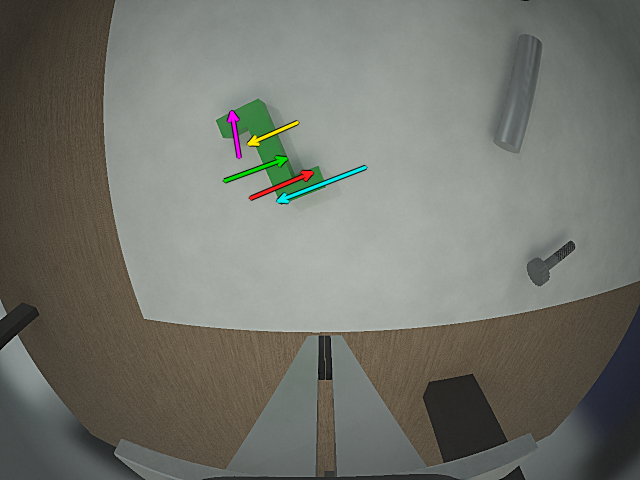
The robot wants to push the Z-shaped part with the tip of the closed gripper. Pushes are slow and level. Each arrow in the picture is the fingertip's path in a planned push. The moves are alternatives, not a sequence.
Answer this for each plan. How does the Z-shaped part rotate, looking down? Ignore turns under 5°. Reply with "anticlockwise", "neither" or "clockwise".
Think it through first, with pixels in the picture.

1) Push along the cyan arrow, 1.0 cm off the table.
Center of mass: (272, 151)
Path: (365, 167) to (278, 200)
Looking along the push, its line passes 4.6 cm left of the center of mass.
Pushing on the left turns it clockwise.
Answer: clockwise

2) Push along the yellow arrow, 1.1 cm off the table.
Center of mass: (272, 151)
Path: (297, 122) to (249, 143)
Looking along the push, its line passes 1.6 cm right of the center of mass.
Pushing on the right turns it counterclockwise.
Answer: anticlockwise

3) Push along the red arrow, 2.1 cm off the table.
Center of mass: (272, 151)
Path: (251, 198) to (311, 172)
Looking along the push, its line passes 3.2 cm right of the center of mass.
Pushing on the right turns it counterclockwise.
Answer: anticlockwise
